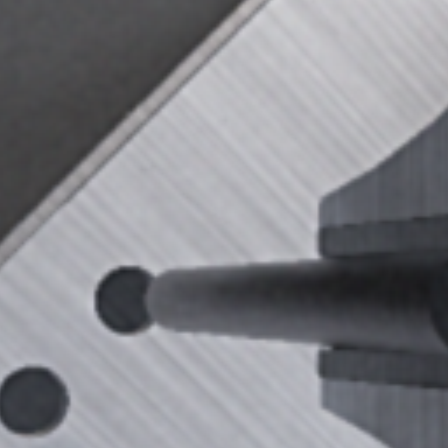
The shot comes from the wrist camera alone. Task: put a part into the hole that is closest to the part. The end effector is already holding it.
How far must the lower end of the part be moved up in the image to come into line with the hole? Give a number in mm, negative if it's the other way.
0.0
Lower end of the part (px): (176, 300)
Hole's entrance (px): (129, 300)
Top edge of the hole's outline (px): (129, 265)
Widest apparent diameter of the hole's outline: 71 px
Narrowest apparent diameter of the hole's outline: 70 px
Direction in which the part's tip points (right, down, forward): [-0.40, 0.02, 0.92]
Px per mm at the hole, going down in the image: 7.9
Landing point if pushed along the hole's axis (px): (135, 300)
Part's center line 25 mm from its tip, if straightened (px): (244, 299)
